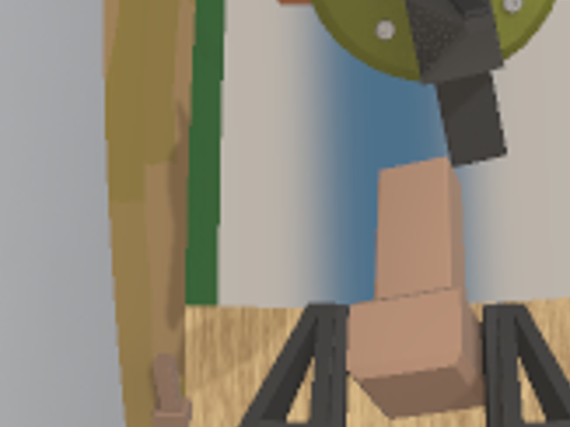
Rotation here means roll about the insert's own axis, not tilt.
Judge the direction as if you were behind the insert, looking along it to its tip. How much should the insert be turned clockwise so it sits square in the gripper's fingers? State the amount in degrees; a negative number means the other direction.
18

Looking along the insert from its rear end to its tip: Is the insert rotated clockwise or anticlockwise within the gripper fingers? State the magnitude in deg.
Anticlockwise, 18 degrees

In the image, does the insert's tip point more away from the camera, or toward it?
Away

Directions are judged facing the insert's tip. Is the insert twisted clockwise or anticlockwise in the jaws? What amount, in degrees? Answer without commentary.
Clockwise, 18 degrees
